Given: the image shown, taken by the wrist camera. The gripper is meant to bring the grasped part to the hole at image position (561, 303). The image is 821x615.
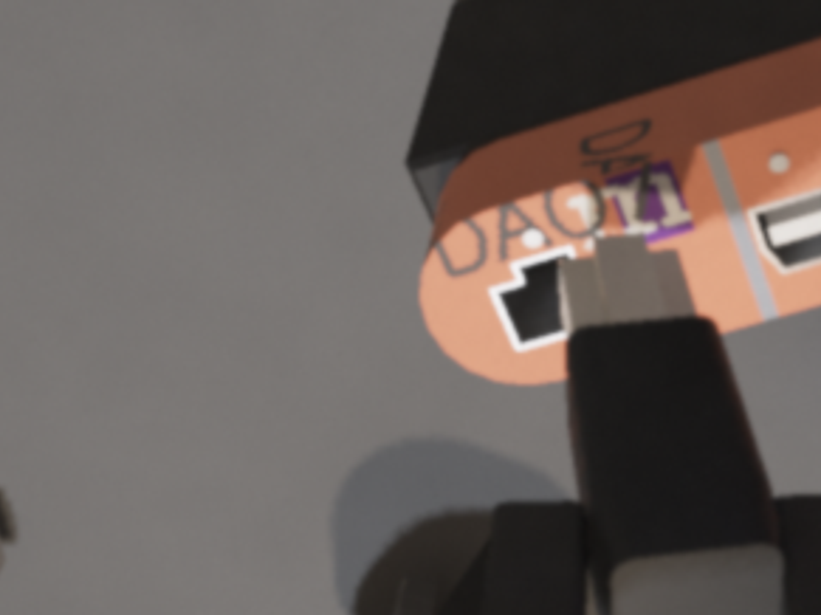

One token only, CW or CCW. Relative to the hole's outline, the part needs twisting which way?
CCW
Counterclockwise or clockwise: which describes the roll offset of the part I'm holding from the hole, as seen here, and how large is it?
Clockwise, 18°.
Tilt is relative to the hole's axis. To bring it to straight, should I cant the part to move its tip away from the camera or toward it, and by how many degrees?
Tip away from the camera, 3°
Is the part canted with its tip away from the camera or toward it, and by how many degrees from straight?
Tip toward the camera, 3°
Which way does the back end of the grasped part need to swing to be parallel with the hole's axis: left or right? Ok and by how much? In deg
Left, 7°
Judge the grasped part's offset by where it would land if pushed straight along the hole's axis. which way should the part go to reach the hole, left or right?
left
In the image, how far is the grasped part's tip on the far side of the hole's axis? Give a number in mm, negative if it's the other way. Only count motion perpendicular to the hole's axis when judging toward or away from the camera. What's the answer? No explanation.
-9.1
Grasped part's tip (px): [618, 279]
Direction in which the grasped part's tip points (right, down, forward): [-0.13, -0.47, 0.87]
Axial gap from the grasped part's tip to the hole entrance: 9.7 mm
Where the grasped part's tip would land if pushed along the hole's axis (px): [617, 230]
